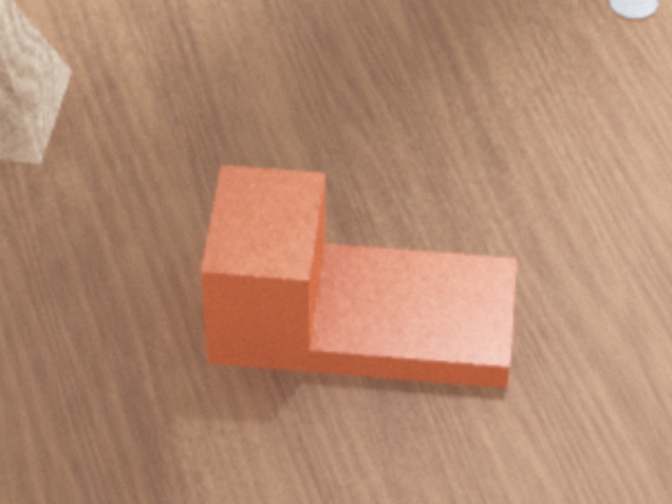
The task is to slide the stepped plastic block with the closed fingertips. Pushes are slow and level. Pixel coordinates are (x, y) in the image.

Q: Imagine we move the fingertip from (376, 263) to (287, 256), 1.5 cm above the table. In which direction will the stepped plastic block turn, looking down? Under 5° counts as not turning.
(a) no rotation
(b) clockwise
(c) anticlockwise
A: c
